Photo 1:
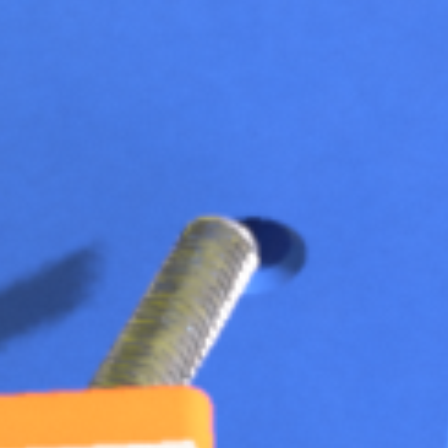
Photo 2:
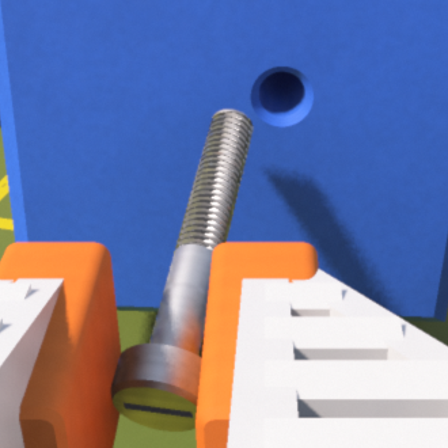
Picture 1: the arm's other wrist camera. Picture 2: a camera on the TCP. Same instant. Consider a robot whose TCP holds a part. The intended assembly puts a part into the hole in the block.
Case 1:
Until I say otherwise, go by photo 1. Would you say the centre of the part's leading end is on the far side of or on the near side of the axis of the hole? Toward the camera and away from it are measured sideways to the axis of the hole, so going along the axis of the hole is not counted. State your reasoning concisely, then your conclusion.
Photo 1: tip at (220, 246), hole at (248, 256)
Photo 2: tip at (232, 123), hole at (282, 97)
Let g be the gap along the axis, d the offset away from photo 1's camera, and s the offset to the right in photo 1
s ≈ -1.3 mm
In photo 1 it looks -0.6 mm out along the axis: 0.76 g + 0.65 d = -0.6
In photo 2 it looks -4.5 mm across the axis (right is positive): 1.0 d + 0.04 s = -4.5
Solving: g = 3.0 mm, d = -4.4 mm
=> Near side
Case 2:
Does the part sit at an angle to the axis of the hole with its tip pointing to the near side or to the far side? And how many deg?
11° to the far side
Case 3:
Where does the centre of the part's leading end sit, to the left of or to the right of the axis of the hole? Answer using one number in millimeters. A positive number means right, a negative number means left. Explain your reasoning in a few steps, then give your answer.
Tip at (220, 246), hole at (248, 256)
Gap along the axis ≈ 3.1 mm
Pushed straight in, it lands at (218, 197)
Its miss has a component of 27.1 px left
Scale that way ≈ 20.43 px/mm
Offset = 27.1 / 20.43 = 1.3 mm
=> -1.3
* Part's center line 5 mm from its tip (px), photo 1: (181, 311)
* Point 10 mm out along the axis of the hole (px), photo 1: (257, 417)
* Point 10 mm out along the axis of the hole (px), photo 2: (283, 140)
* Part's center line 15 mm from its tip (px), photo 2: (198, 255)
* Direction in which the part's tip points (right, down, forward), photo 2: [0.17, -0.83, 0.54]
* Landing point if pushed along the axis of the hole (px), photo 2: (233, 111)
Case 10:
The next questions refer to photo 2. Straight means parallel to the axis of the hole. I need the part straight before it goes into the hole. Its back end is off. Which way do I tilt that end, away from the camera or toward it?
Toward the camera.
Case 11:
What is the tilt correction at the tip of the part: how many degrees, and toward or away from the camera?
23° away from the camera
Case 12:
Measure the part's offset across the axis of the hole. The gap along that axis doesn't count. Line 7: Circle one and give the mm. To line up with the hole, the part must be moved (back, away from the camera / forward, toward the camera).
Forward, toward the camera, 1.5 mm
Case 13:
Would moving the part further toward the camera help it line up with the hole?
Yes
